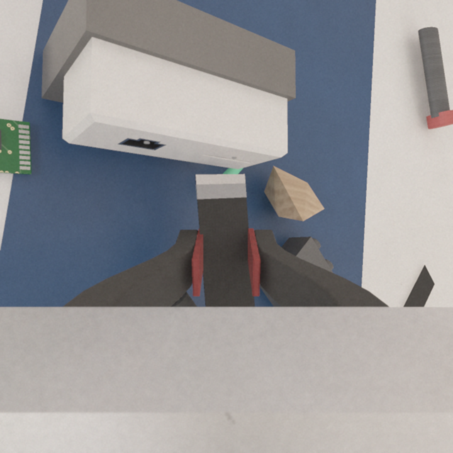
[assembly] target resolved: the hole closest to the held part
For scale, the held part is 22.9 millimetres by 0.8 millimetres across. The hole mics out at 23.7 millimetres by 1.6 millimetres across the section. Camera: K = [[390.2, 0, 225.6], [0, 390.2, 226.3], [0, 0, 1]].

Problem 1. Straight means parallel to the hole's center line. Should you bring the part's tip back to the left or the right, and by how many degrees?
The right, 4°
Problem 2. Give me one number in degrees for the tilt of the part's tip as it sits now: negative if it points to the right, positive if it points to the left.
+4°
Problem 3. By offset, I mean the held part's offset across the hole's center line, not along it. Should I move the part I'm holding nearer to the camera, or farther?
I should move it nearer.
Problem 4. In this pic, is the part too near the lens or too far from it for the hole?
Too far
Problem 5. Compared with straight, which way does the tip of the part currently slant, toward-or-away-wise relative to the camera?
Toward the camera
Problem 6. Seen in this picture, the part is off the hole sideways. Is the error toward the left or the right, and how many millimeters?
Toward the left, 3.3 mm
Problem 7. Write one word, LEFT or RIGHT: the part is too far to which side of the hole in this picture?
LEFT
